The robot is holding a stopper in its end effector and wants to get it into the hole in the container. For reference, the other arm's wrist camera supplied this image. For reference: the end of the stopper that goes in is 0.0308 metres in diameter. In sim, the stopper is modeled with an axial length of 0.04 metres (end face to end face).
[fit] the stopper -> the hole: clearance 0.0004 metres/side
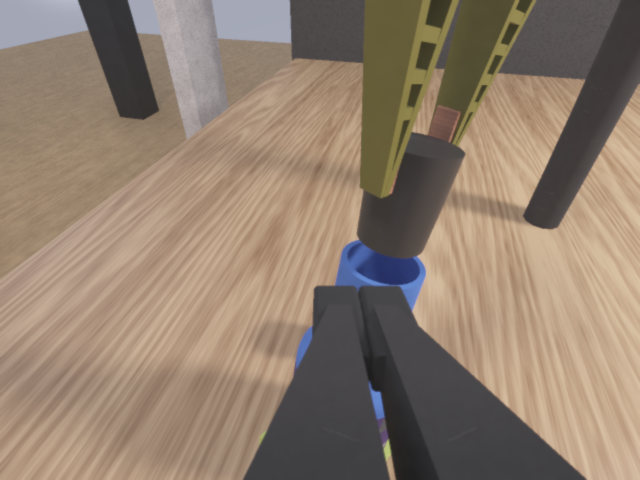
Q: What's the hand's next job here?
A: It's lined up and straight, so guide it straight in.
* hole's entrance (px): [383, 261]
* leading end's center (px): [390, 238]
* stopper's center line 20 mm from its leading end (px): [403, 194]
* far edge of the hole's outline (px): [388, 244]
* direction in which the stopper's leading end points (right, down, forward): [-0.14, 0.84, 0.52]
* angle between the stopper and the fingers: 1°
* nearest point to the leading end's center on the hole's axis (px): [390, 238]
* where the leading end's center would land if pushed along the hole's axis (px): [383, 261]
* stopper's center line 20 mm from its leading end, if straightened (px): [403, 194]
